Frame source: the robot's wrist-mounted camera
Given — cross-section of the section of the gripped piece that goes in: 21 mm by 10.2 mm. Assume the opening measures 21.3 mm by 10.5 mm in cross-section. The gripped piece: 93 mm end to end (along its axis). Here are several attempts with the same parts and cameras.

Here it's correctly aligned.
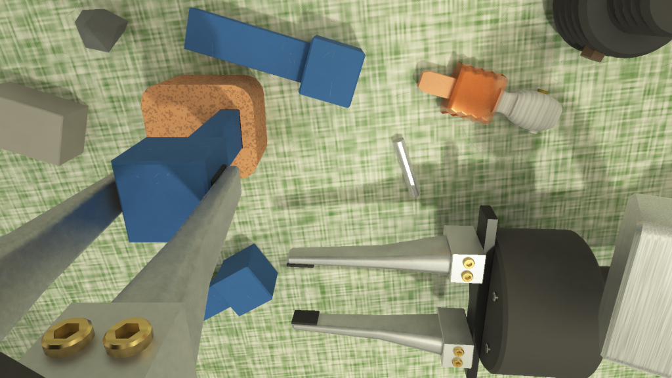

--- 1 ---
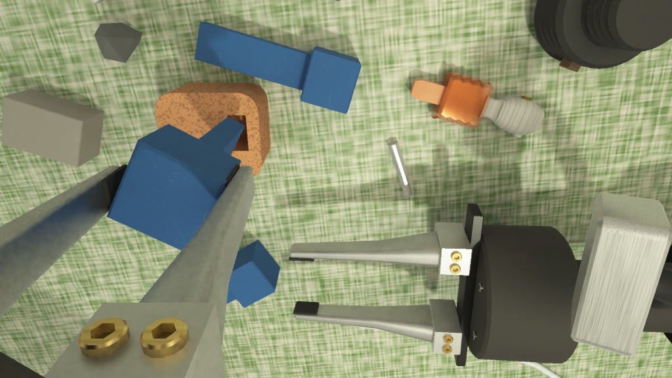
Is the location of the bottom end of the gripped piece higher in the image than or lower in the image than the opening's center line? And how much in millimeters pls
3 mm higher

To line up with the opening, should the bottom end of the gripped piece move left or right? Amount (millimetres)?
1 mm right

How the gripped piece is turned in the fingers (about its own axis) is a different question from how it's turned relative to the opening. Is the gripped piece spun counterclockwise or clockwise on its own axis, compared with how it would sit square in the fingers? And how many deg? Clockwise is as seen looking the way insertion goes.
29.1° clockwise

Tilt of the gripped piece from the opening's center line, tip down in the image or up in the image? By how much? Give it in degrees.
3.6° down

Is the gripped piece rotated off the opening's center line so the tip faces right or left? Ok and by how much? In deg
1.3° left

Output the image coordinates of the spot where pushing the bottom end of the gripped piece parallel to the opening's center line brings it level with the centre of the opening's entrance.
(235, 129)

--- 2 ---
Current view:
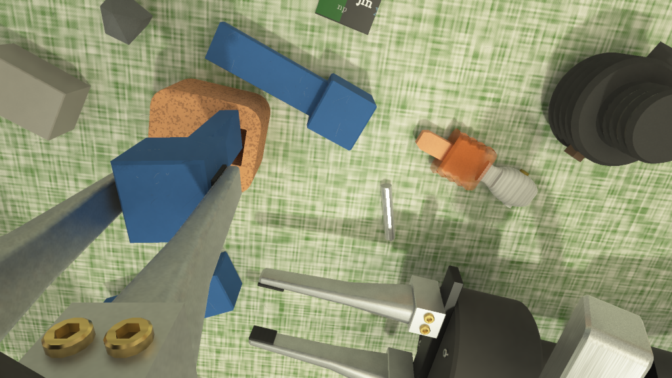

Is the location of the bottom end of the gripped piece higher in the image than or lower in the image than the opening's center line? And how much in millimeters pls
10 mm higher

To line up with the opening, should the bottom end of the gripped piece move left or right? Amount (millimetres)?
0 mm

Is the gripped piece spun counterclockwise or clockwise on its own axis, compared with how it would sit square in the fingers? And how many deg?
0.9° counterclockwise

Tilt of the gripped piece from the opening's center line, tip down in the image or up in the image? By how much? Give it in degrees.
0.1° down

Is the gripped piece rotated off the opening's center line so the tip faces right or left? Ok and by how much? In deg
0.2° right

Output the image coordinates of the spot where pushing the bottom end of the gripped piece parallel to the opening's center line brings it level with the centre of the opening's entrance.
(231, 128)
